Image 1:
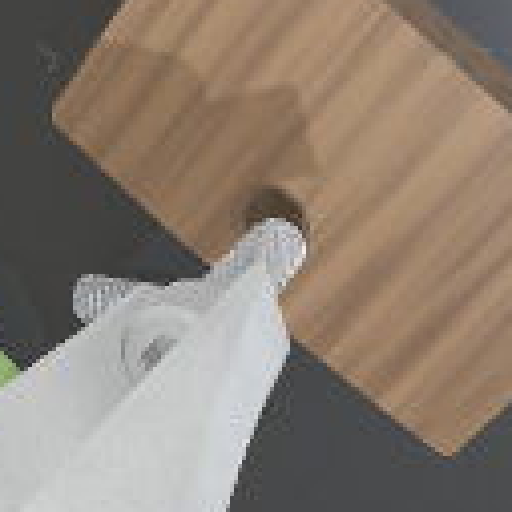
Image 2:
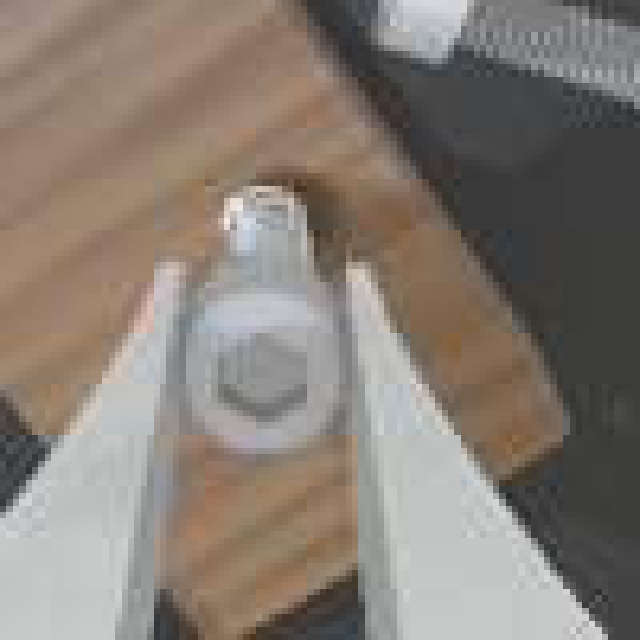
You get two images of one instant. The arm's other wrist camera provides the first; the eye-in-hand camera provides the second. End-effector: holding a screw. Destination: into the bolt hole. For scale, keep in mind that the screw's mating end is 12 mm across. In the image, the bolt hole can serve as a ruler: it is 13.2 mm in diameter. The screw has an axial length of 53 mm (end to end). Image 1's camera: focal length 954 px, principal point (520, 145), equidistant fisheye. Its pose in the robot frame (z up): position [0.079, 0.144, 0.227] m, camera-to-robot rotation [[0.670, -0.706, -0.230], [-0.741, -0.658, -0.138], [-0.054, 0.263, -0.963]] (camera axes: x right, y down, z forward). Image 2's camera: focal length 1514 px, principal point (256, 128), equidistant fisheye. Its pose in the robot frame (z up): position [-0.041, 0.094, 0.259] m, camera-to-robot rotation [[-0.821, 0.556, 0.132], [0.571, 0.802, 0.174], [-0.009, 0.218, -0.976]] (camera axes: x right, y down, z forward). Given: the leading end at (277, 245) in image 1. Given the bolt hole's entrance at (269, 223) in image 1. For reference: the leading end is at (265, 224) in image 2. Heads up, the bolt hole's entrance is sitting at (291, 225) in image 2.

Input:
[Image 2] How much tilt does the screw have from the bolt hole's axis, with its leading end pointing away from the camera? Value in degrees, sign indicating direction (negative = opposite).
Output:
-1
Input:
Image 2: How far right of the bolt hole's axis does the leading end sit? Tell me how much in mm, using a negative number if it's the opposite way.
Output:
-3.6
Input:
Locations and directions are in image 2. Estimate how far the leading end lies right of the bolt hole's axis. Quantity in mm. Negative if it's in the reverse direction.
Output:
-3.6
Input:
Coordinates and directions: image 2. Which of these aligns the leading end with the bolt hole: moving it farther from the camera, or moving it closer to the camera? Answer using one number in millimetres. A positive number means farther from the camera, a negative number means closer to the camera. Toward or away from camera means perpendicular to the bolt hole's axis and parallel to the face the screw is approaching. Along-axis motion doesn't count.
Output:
2.5
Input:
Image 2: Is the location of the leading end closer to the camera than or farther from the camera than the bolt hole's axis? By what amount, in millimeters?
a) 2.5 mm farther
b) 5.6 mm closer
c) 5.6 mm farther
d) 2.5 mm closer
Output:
d
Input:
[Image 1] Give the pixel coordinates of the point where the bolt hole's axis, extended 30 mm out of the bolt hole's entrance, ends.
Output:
(219, 280)
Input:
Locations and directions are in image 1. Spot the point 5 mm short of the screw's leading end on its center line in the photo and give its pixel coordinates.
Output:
(270, 254)
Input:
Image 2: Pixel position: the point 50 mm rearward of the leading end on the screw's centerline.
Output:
(263, 368)
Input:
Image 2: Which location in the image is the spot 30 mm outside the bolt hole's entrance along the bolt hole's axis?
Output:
(294, 293)
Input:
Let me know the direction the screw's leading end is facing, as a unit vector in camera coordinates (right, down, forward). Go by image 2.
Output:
[0.01, -0.24, 0.97]
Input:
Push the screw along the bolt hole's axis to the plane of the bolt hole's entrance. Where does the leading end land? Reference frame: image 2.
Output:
(265, 208)
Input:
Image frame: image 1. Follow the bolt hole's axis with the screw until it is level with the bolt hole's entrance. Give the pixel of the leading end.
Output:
(289, 230)
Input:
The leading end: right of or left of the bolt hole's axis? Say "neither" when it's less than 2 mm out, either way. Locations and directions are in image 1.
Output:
right
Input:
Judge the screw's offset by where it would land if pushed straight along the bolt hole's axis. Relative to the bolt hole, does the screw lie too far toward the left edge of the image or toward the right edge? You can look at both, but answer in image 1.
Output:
It lies too far toward the right edge.
